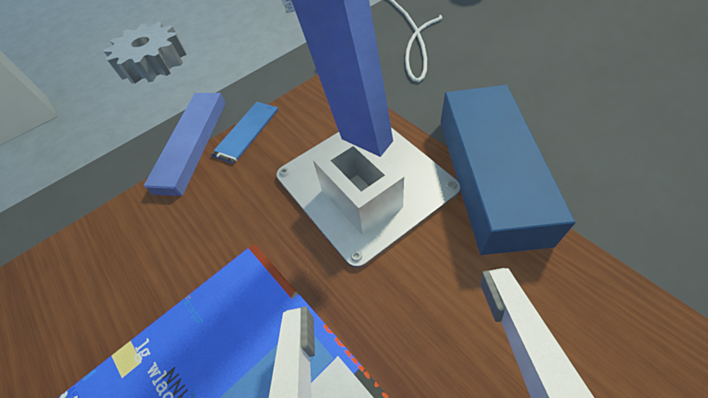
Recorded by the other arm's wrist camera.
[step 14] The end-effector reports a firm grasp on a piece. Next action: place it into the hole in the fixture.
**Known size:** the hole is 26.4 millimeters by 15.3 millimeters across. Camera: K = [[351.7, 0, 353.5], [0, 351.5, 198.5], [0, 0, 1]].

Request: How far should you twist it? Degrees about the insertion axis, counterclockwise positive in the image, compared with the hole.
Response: -15

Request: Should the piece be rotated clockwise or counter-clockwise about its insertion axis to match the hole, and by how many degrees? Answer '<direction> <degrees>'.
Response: clockwise 15

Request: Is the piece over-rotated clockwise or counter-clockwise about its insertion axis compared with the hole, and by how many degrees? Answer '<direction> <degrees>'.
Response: counter-clockwise 15

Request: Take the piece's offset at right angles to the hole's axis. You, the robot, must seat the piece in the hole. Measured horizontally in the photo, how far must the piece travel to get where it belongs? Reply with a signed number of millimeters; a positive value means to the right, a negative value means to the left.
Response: -6 mm

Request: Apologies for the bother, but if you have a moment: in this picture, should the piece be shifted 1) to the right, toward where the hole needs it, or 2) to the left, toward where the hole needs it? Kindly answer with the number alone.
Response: 2

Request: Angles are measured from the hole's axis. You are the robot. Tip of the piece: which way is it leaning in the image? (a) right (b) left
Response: a

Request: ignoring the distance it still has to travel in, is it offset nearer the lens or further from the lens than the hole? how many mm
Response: nearer the lens, 9 mm

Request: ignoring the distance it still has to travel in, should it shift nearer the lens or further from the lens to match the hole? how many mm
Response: further from the lens, 9 mm

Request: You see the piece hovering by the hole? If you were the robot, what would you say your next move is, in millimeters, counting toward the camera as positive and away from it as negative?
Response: -9 mm

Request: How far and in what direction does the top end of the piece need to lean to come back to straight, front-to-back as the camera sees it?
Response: 2° away from the camera

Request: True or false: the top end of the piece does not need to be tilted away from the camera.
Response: False

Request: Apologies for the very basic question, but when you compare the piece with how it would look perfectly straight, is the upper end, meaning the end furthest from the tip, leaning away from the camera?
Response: No
